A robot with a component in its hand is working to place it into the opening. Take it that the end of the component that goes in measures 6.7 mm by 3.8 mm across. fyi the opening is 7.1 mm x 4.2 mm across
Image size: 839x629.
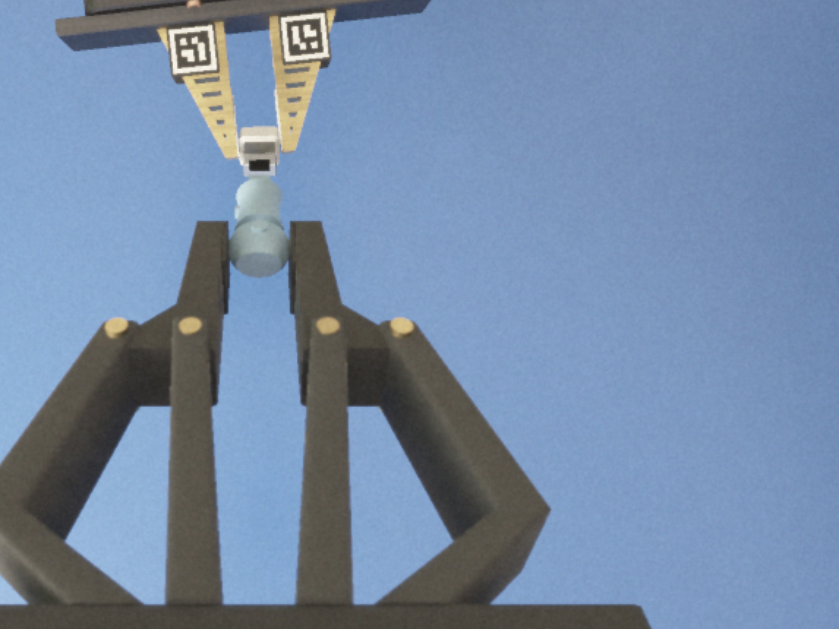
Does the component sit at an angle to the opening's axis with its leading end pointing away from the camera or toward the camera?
Toward

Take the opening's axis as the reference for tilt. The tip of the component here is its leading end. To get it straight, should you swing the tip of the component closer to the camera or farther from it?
farther

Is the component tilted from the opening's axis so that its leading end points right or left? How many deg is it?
0°

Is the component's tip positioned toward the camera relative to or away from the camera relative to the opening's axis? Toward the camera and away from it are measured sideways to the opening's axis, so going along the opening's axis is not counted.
Toward

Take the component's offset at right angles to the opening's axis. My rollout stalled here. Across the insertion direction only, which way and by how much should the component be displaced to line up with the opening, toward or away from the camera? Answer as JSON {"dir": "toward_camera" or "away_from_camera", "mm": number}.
{"dir": "away_from_camera", "mm": 3.3}

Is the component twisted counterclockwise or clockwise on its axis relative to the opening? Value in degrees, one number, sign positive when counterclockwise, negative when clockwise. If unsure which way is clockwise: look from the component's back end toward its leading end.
-1

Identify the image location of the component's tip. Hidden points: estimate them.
(259, 179)

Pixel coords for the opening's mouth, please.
(259, 165)

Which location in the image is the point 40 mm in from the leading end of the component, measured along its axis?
(259, 255)

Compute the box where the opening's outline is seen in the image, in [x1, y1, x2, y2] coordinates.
[249, 159, 270, 171]

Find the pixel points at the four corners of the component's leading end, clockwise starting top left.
(248, 174), (270, 174), (270, 184), (248, 184)

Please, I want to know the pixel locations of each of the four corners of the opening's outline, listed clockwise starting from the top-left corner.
(249, 159), (270, 159), (270, 171), (249, 171)

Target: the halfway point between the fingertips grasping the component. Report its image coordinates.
(259, 248)

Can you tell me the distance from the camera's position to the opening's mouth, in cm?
21.9 cm

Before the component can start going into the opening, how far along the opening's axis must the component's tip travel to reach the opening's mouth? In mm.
19.0 mm

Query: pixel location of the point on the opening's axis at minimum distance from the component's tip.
(259, 189)

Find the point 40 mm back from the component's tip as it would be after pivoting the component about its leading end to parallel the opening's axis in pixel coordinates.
(259, 243)

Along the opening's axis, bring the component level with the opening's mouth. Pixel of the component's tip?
(259, 156)

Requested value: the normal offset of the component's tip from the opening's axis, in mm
3.3 mm
